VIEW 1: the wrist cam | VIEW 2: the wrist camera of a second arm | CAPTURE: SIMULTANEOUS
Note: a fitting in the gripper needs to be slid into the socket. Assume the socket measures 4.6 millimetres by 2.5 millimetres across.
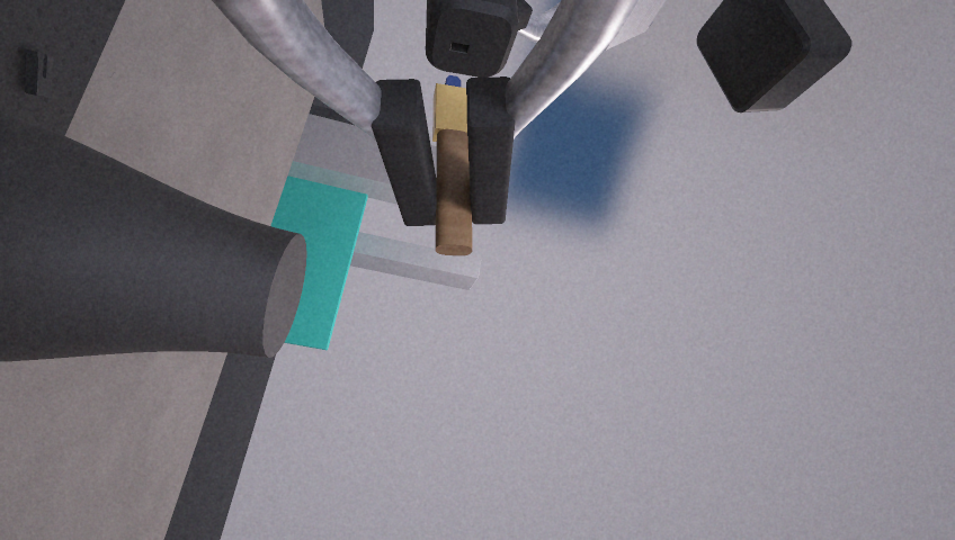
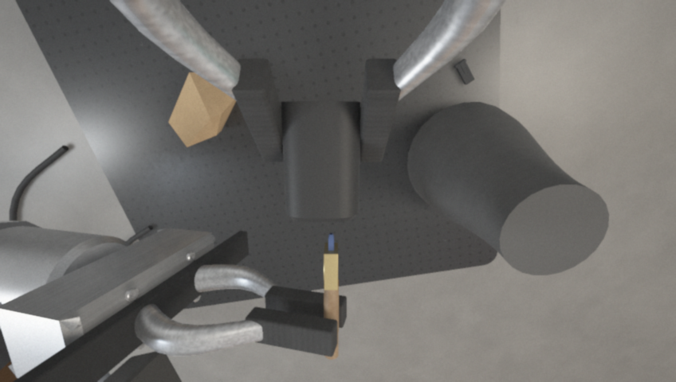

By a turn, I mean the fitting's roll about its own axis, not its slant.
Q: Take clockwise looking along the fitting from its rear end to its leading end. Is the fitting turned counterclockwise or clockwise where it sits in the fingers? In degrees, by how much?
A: Clockwise, 14°

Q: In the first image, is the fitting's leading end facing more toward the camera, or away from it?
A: Away
